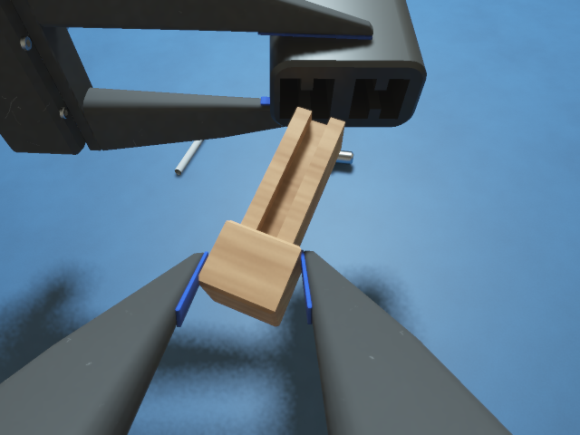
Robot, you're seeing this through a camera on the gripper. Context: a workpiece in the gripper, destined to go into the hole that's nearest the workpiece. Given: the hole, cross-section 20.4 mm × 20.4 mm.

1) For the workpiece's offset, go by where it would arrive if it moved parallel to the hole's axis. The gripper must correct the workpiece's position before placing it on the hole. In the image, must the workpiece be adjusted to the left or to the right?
To the left
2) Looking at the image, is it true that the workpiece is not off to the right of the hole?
No
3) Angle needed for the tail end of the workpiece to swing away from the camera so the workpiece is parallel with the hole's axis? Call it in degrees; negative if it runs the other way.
-8.4
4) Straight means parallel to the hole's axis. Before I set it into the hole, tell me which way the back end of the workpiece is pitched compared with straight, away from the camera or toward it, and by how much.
Away from the camera by 8.4°
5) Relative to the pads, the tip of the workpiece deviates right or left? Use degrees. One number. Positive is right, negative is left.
+23.7
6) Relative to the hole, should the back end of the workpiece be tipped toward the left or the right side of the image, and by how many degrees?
Toward the right side, 24.6 degrees
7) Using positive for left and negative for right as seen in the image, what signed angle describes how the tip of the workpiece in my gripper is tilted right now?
-24.6°
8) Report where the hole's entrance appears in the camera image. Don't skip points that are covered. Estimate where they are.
(306, 99)
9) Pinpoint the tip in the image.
(320, 128)
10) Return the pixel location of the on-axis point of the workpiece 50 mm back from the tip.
(266, 247)
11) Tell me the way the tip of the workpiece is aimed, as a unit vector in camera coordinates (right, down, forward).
[0.38, -0.86, 0.35]
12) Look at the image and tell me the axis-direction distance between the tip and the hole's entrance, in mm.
16 mm
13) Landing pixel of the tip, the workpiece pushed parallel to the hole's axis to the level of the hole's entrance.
(317, 99)
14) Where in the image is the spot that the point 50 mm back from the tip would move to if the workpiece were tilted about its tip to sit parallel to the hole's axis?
(330, 247)
